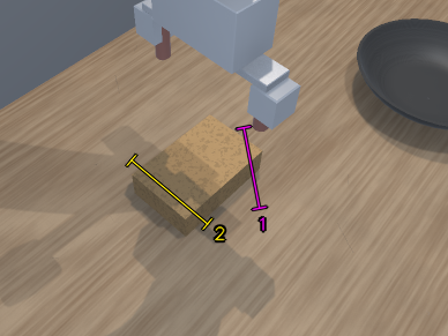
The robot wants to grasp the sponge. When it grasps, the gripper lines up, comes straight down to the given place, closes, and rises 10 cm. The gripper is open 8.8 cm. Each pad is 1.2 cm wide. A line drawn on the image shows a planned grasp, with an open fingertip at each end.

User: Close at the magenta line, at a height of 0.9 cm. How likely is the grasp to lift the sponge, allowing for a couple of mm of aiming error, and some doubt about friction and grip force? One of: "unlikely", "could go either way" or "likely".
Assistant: unlikely
